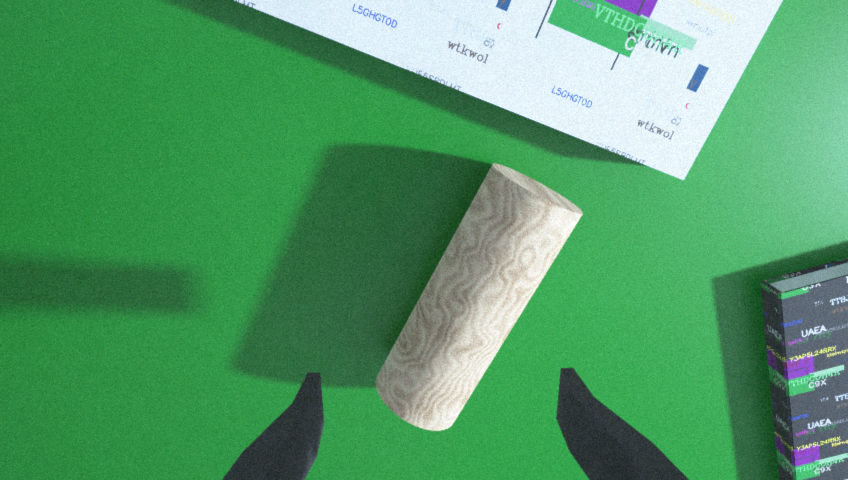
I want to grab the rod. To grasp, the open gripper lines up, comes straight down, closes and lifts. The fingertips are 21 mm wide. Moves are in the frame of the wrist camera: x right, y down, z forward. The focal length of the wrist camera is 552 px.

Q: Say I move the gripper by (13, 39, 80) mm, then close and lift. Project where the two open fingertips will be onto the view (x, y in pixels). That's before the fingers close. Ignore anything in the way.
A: (378, 431) and (545, 428)

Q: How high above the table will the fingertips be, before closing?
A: 10 mm

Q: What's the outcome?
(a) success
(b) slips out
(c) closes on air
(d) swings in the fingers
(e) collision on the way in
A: c

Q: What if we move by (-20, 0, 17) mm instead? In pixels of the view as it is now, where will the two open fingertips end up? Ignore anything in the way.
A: (277, 385) and (494, 381)

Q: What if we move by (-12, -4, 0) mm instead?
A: (287, 387) and (523, 383)

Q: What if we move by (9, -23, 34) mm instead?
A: (361, 316) and (560, 313)

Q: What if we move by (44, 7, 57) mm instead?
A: (444, 377) and (625, 373)
